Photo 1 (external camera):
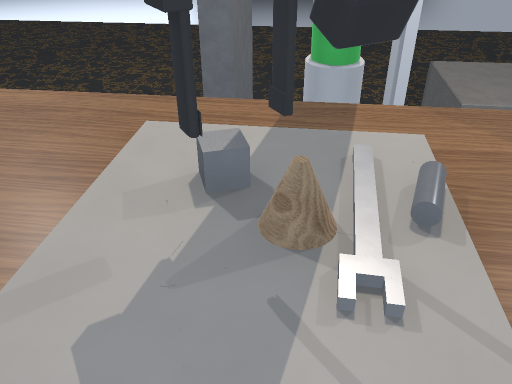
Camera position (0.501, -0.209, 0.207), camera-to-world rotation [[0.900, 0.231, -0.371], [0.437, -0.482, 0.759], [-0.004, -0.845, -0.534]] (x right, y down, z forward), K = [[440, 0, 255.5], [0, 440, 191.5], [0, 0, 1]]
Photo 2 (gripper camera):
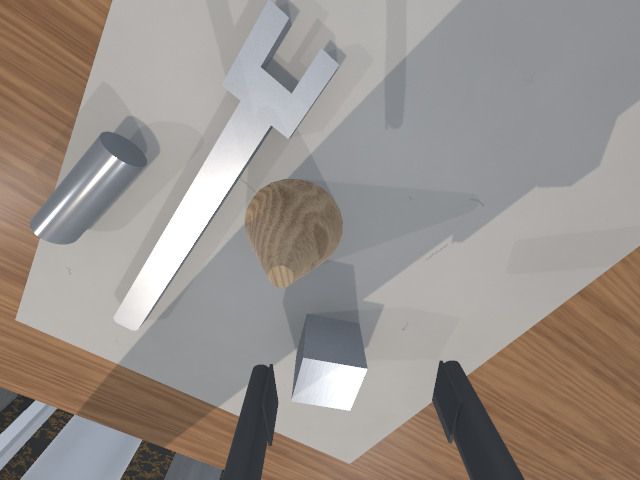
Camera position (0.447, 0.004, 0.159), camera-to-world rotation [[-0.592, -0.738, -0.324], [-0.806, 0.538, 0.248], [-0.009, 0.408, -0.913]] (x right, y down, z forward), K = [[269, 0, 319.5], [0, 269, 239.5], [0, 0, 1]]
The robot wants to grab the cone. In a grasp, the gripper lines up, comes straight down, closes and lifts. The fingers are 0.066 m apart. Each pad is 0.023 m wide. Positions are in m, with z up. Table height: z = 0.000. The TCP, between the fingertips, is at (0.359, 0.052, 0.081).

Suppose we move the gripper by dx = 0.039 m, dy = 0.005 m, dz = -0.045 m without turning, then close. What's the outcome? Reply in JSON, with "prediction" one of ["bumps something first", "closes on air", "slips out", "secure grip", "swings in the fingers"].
{"prediction": "secure grip"}

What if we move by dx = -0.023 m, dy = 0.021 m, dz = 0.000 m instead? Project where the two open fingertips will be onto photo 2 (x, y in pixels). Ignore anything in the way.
(273, 430) and (415, 428)

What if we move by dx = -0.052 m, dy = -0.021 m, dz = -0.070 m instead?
(362, 324) and (458, 322)

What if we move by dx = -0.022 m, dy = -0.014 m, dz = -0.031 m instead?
(331, 343) and (455, 340)
